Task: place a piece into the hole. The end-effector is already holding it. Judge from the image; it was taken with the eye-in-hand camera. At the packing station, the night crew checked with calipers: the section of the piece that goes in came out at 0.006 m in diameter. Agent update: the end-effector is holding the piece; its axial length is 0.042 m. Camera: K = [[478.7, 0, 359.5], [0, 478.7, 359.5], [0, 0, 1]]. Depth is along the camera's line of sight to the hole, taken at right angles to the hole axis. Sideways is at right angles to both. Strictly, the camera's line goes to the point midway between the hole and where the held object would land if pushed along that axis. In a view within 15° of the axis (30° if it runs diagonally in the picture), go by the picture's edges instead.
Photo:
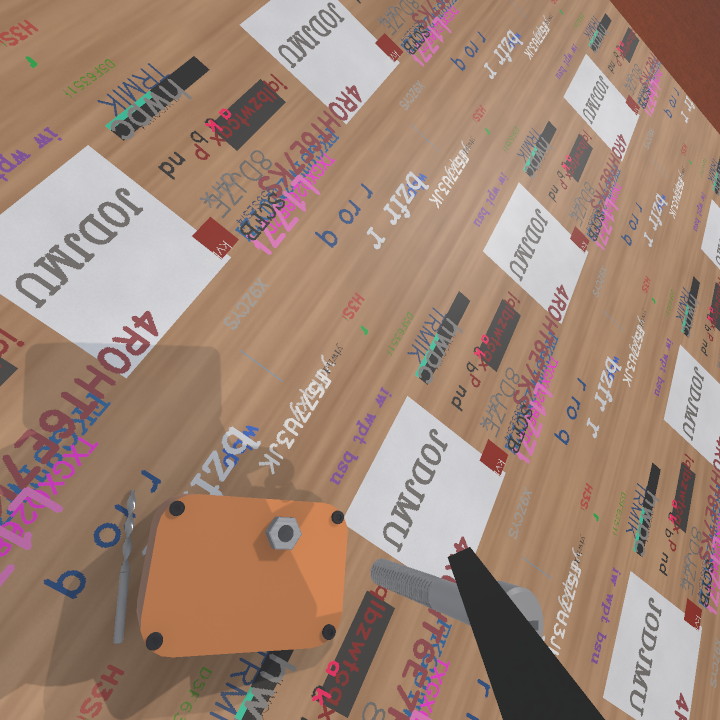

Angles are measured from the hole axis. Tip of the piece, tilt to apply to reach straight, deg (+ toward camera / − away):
-4.1°
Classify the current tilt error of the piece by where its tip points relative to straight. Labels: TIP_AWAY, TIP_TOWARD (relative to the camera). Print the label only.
TIP_TOWARD
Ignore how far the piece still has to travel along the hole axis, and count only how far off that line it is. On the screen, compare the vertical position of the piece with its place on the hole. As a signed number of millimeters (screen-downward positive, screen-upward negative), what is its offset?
+2.8 mm
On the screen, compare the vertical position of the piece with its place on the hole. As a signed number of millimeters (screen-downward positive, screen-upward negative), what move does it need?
-2.8 mm
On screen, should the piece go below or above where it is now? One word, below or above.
above
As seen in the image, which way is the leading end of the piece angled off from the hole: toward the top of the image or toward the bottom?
top
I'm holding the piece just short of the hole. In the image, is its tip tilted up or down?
Up
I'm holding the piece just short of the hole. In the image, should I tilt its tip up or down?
Down
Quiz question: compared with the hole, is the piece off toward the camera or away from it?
Toward it
